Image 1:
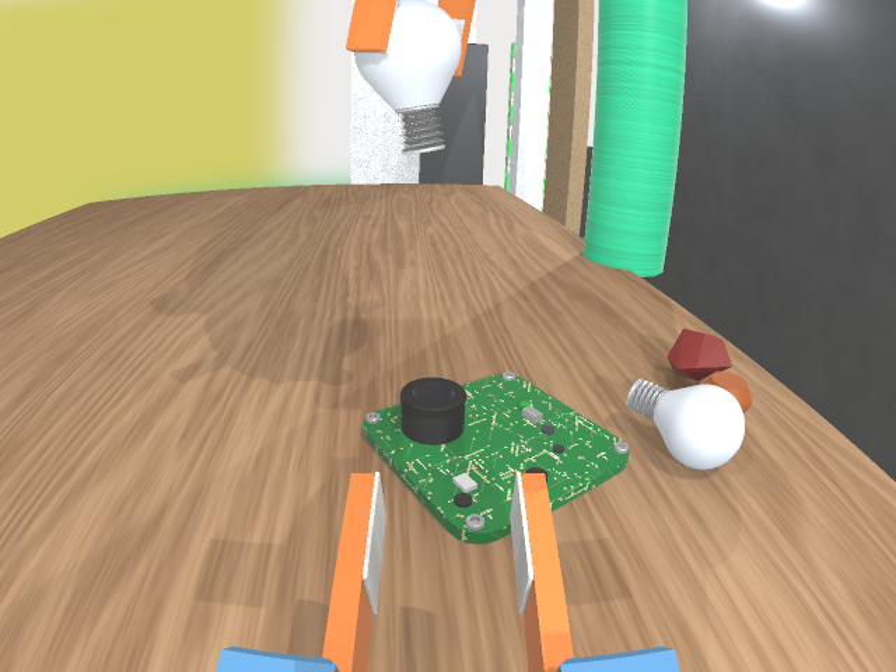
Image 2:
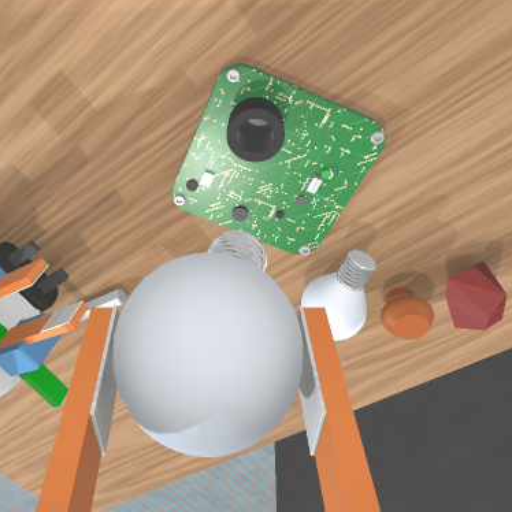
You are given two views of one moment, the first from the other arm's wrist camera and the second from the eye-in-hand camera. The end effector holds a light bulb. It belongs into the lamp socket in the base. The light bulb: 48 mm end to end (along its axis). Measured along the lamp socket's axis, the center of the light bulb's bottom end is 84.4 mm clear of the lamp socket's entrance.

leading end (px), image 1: (423, 151)
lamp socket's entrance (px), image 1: (433, 392)
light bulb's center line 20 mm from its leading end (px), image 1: (413, 87)
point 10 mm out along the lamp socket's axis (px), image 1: (433, 367)
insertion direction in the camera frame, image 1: [-0.03, 0.92, 0.40]
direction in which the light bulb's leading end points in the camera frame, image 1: [0.14, 0.90, 0.42]
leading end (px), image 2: (237, 255)
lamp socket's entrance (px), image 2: (255, 136)
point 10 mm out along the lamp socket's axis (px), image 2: (255, 145)
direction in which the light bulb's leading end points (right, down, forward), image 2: [0.22, -0.34, 0.91]
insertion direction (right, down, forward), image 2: [0.10, -0.47, 0.88]
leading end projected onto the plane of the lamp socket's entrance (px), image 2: (246, 128)
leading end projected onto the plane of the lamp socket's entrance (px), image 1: (420, 393)
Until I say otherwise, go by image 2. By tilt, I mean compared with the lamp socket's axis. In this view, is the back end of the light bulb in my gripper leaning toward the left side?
Yes
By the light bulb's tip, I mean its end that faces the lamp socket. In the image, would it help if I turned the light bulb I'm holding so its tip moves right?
No
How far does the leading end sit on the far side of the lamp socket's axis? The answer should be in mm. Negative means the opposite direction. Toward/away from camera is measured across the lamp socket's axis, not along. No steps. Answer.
-3
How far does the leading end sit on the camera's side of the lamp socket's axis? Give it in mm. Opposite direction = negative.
3
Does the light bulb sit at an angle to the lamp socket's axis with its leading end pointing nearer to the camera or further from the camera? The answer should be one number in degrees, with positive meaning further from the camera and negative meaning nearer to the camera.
8
